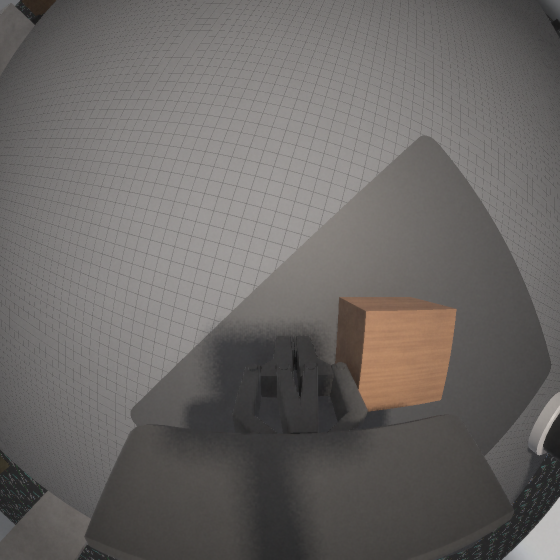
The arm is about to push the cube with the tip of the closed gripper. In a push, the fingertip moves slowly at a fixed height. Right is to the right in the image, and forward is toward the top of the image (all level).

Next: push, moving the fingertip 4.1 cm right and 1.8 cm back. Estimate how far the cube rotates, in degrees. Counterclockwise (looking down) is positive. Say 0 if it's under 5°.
49

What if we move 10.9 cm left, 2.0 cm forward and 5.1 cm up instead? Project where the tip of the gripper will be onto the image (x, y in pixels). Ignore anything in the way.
[78, 328]

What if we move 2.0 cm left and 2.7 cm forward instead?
[260, 302]

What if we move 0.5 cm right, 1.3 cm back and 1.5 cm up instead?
[302, 376]
